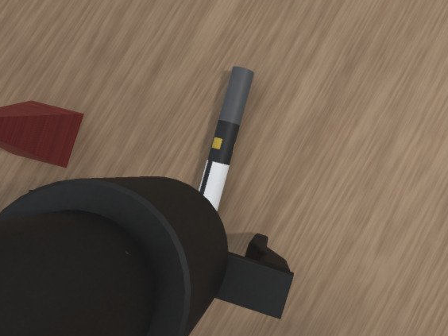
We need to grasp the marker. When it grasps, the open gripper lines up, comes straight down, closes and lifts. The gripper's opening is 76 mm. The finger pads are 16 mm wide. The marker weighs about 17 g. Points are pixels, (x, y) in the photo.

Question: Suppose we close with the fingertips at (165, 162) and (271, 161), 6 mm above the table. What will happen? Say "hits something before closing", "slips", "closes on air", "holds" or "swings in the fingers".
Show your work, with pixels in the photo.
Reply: Way in: clear.
The fingers overlap it by 10 mm from their tips.
They meet a corner or a slope.
That's too steep for friction to hold.
Answer: slips
